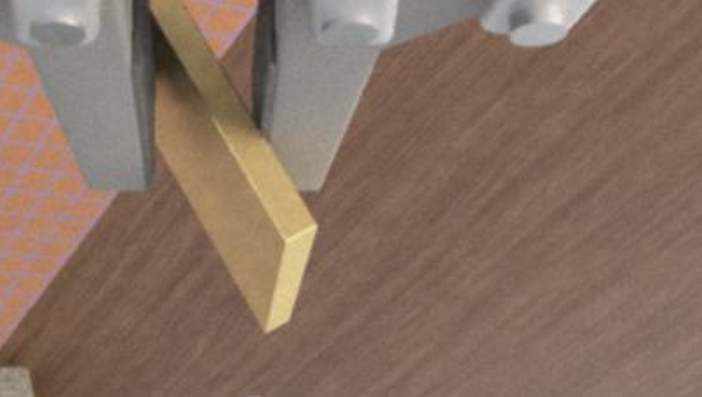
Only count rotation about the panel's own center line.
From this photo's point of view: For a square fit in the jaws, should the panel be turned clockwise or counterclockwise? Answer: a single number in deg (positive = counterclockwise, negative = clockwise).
-29
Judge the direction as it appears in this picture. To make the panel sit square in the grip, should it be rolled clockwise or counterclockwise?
clockwise
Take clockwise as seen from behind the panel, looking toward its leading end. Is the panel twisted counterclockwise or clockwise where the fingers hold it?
counterclockwise
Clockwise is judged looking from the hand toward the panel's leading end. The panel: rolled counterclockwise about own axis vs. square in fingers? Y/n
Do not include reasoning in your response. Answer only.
yes
